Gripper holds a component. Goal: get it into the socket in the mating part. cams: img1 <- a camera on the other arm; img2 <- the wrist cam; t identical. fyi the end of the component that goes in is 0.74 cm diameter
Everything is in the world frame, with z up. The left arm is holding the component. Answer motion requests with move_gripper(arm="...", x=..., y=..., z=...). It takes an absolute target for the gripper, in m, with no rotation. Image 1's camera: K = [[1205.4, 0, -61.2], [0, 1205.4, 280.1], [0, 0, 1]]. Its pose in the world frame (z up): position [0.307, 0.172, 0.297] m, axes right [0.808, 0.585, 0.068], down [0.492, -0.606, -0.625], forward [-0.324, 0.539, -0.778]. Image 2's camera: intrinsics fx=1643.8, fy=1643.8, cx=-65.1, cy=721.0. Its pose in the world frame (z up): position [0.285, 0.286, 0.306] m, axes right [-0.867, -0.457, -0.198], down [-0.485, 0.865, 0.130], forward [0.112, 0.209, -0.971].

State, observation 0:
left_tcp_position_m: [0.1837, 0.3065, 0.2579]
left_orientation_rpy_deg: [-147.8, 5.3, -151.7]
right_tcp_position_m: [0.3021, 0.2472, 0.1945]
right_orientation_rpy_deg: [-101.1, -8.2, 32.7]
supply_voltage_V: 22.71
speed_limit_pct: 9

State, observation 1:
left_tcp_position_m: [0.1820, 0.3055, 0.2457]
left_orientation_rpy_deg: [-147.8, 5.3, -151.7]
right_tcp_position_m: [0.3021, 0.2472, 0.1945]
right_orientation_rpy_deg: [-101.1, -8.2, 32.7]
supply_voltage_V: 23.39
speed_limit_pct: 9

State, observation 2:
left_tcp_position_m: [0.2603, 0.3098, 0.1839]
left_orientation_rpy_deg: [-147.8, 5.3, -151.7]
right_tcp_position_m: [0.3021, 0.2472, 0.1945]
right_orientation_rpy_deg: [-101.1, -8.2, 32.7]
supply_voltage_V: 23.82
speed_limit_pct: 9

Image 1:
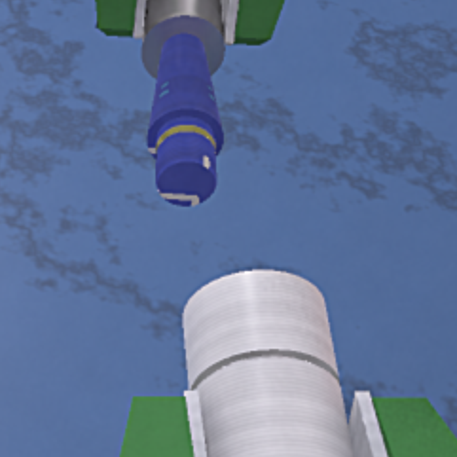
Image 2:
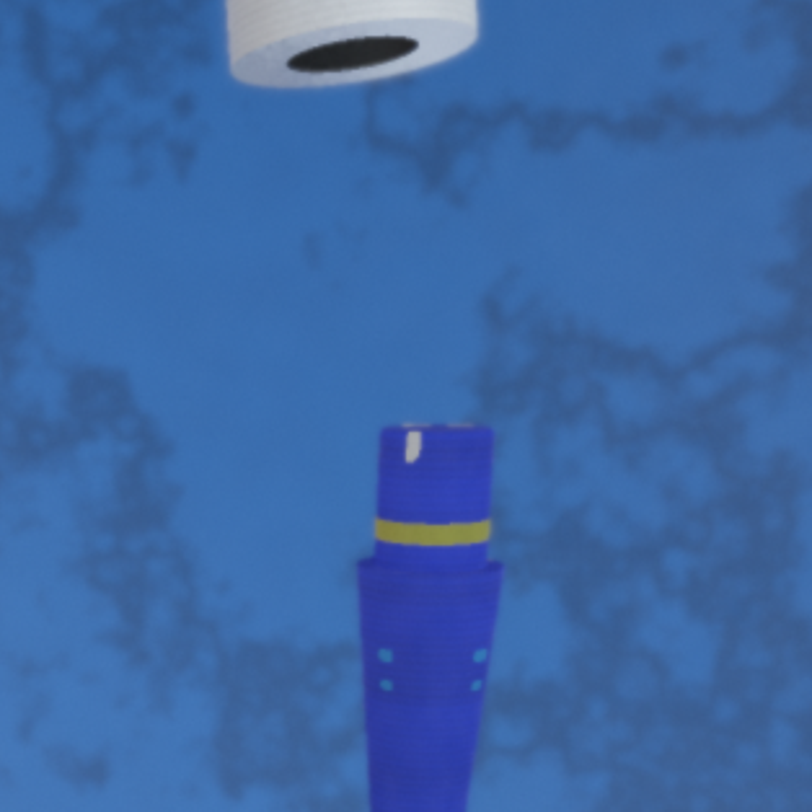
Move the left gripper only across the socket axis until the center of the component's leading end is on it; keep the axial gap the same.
move_gripper(arm="left", x=0.2641, y=0.3123, z=0.1884)
